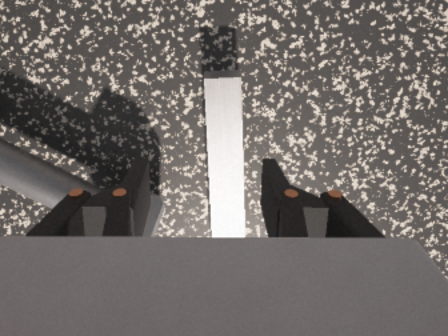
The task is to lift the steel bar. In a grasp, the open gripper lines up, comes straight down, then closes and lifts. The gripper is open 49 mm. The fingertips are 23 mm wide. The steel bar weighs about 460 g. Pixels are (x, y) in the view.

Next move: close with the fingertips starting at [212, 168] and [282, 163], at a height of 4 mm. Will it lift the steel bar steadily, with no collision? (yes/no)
no
